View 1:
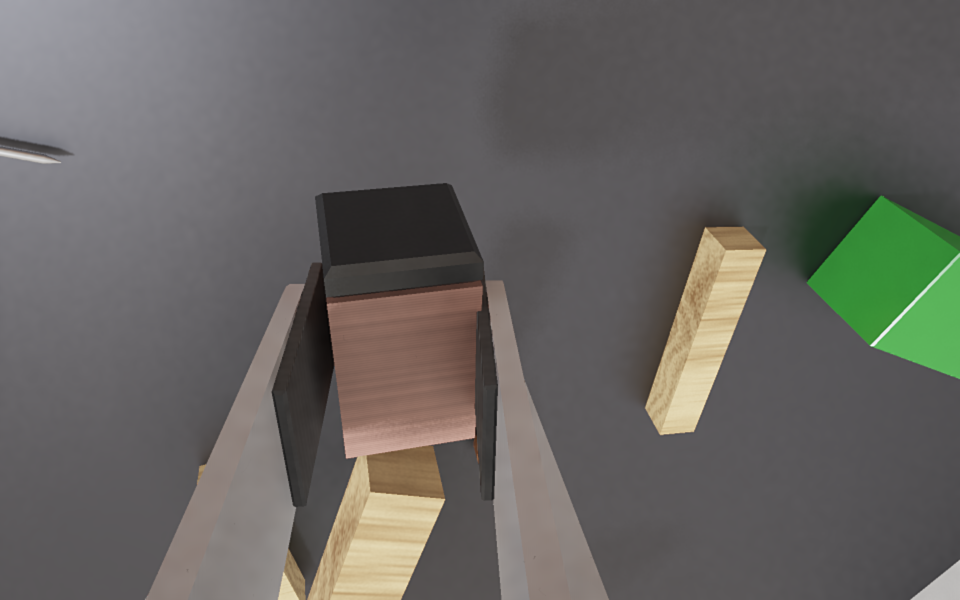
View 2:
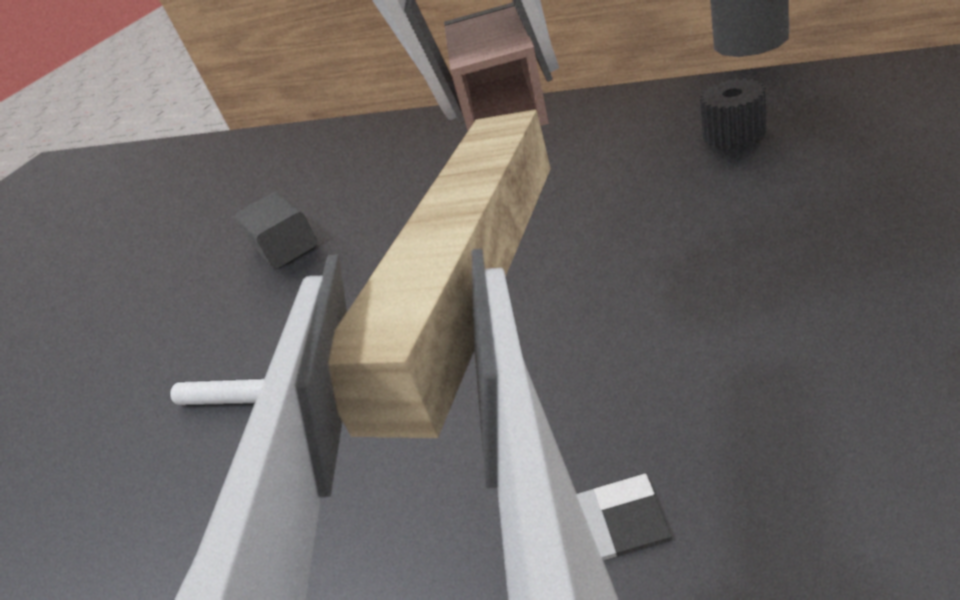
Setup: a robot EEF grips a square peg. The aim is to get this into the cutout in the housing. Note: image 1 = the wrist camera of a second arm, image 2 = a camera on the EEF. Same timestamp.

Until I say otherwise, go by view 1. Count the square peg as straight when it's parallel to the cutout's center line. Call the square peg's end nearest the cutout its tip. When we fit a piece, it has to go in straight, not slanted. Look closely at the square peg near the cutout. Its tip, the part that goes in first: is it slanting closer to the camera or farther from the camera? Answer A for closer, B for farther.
B
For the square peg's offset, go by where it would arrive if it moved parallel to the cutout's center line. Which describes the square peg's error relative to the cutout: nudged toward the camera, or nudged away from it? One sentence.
It's nudged away from the camera.
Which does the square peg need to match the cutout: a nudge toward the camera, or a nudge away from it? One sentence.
It needs a nudge toward the camera.
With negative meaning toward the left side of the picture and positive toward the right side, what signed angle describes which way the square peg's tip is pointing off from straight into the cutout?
+18.6°
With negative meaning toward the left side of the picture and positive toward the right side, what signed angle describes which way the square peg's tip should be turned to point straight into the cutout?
-18.6°
